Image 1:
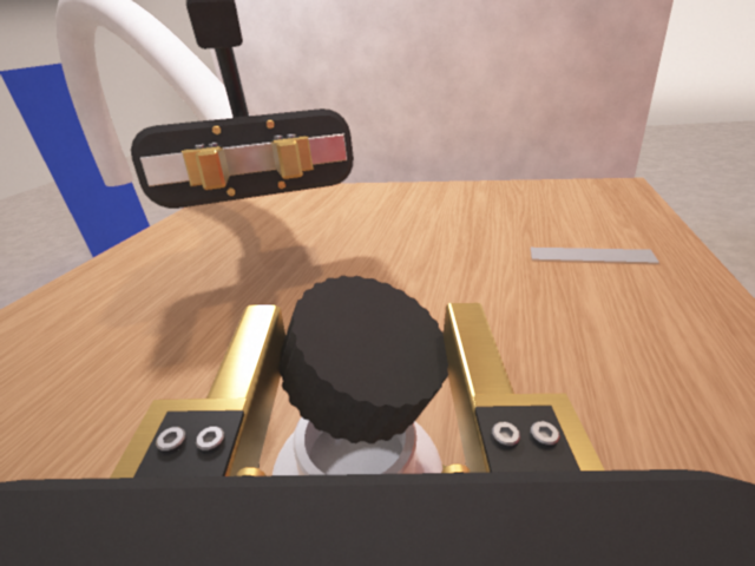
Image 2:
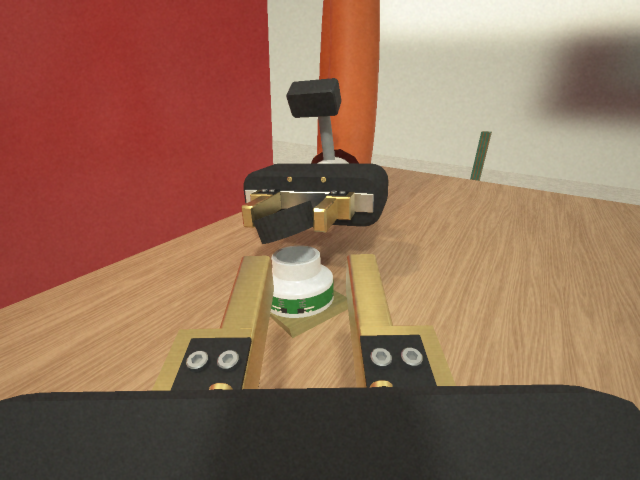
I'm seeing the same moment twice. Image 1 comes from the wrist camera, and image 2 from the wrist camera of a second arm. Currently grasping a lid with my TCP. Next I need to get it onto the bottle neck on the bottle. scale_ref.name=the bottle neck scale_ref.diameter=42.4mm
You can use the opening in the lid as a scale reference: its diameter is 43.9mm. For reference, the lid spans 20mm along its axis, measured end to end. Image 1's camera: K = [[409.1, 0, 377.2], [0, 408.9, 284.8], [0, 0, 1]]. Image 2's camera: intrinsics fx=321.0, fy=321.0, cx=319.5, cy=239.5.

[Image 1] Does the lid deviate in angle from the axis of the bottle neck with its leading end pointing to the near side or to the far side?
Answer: Far side
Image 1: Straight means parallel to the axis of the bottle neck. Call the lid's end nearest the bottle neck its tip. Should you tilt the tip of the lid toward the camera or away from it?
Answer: toward
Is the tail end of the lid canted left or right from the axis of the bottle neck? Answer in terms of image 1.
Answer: Right
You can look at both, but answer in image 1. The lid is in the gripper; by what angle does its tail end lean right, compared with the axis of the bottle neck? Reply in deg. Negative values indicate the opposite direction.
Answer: 20
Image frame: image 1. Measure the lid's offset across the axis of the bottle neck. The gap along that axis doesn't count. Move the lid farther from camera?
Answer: No
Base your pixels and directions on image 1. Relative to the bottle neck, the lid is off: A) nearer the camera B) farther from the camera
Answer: B
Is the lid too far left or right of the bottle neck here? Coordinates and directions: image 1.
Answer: right
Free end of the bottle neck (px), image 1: (355, 432)
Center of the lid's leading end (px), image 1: (354, 371)
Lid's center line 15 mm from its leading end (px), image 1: (369, 342)
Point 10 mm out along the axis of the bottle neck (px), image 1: (353, 413)
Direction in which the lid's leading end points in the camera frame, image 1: [-0.34, 0.71, 0.62]
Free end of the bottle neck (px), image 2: (295, 254)
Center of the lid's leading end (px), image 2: (290, 233)
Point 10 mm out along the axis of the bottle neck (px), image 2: (295, 243)
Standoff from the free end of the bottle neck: 22.1 mm
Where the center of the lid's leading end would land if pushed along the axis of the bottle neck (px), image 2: (292, 257)
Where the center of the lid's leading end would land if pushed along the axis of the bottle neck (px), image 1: (357, 415)
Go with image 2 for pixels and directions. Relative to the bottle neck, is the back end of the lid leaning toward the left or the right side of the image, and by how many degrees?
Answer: Toward the left side, 16 degrees
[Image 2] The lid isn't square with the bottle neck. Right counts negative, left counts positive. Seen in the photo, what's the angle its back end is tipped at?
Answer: 16°
